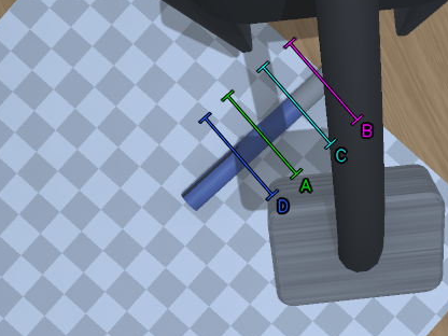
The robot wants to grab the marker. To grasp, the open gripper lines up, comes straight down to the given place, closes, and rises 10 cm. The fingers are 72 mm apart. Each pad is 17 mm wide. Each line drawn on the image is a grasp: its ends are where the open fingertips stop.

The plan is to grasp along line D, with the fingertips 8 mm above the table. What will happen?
It's held firmly, and lifts cleanly.
